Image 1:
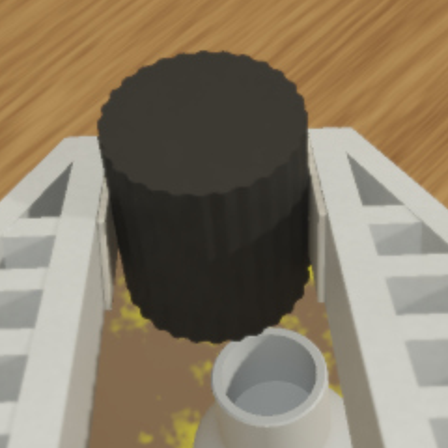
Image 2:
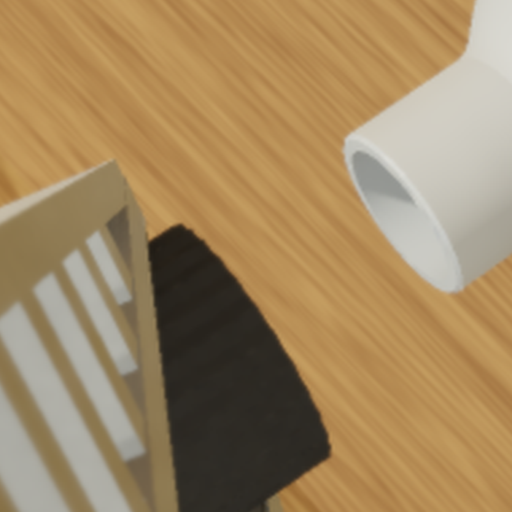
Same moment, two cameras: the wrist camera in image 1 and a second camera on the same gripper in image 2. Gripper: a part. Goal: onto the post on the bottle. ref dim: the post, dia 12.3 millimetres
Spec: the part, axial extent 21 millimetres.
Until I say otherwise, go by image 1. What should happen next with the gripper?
Swing the part's tail end 2° left, pivoting on its leading end. Shift the part 3.6 mm right and 5.6 mm towards the camera. Then slide it straight on.
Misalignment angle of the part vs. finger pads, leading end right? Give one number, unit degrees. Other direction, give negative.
3
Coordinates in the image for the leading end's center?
[217, 267]
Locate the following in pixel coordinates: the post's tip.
[268, 374]
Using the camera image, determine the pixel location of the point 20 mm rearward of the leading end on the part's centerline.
[202, 124]
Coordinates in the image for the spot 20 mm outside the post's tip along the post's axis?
[252, 249]
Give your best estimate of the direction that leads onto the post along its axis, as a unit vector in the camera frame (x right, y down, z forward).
[0.10, 0.73, 0.67]
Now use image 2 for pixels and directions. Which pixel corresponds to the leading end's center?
[250, 341]
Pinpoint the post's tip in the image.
[399, 216]
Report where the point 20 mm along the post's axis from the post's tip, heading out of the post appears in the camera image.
[144, 392]
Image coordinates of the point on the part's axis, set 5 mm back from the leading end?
[189, 381]
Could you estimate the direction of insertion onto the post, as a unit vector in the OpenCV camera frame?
[0.82, -0.56, 0.12]
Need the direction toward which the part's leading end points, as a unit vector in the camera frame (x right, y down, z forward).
[0.83, -0.53, 0.15]
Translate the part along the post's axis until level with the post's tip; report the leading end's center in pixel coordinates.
[388, 245]
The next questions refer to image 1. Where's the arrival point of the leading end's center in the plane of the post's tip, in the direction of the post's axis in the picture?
[228, 335]
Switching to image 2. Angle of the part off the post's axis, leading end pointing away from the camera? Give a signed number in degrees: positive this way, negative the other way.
1
